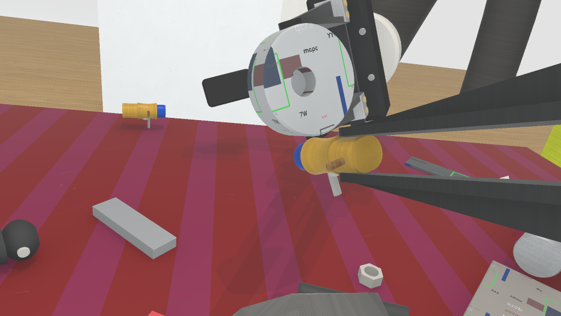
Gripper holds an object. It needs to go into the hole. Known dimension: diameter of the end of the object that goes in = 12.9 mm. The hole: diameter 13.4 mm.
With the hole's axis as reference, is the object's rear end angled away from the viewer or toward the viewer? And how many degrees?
0°
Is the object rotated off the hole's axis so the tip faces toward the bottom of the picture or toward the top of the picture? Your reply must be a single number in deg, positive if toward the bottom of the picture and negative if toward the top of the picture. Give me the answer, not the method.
5
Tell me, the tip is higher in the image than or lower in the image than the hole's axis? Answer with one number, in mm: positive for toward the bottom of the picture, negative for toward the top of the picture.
33.5
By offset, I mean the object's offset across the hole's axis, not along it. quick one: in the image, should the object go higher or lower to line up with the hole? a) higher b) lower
a
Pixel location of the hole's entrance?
(303, 81)
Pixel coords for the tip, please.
(305, 156)
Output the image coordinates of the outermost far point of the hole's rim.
(315, 82)
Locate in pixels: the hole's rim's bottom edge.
(303, 96)
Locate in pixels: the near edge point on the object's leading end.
(293, 157)
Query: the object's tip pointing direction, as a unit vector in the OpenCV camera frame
[-0.52, 0.02, 0.85]
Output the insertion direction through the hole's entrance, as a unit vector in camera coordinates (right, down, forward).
[-0.52, -0.08, 0.85]
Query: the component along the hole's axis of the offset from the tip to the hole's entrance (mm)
0.7
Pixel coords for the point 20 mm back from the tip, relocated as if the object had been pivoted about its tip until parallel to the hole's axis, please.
(332, 160)
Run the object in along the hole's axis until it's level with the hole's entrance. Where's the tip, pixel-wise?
(304, 156)
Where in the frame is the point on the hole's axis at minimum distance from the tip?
(304, 81)
